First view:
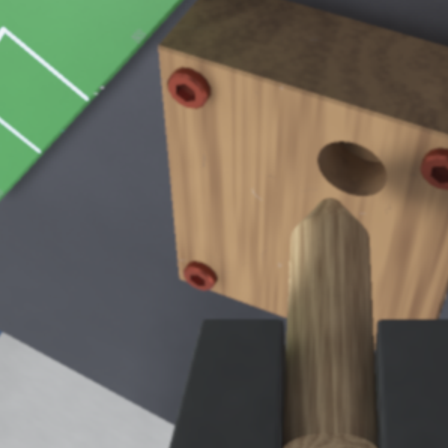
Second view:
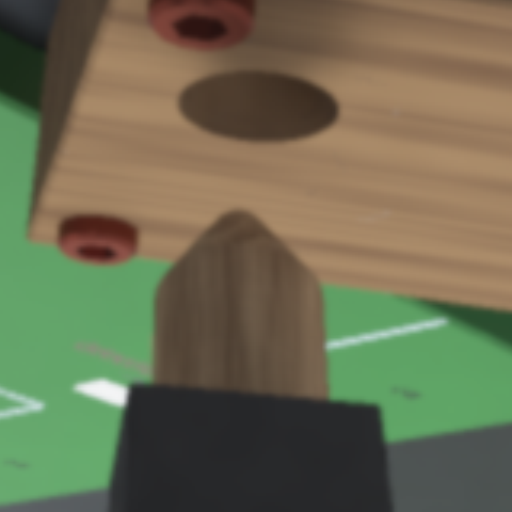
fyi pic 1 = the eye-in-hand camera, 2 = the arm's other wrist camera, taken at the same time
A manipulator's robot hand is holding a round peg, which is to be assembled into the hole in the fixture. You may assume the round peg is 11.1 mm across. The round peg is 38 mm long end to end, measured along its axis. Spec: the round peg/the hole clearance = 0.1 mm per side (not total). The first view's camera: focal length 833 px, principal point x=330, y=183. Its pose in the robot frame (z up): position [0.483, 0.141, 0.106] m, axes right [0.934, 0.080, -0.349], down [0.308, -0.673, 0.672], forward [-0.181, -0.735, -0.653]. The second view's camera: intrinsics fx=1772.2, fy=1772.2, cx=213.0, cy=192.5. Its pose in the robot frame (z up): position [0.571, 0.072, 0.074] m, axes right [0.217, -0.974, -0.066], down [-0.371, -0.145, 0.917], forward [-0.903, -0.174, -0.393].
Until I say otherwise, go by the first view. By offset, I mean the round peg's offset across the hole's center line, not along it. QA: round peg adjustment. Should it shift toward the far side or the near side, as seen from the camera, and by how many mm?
Far side, 0.8 mm
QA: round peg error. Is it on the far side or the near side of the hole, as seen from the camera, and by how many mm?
Near side, 0.8 mm
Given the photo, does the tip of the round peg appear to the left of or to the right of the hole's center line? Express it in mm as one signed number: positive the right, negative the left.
-0.5
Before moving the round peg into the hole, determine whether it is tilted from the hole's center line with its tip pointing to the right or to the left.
left
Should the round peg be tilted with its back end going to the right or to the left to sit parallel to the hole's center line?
left
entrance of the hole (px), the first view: x=351, y=169
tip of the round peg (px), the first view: x=330, y=205
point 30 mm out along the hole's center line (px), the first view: x=275, y=321
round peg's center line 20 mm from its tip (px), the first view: x=330, y=319
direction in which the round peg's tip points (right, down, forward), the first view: [0.00, -0.73, 0.69]
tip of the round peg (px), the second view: x=237, y=225
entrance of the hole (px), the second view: x=258, y=108
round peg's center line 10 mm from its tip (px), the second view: x=239, y=341
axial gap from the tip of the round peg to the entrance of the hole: 8.9 mm
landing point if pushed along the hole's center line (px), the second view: x=245, y=108
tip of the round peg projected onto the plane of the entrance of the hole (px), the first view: x=350, y=165
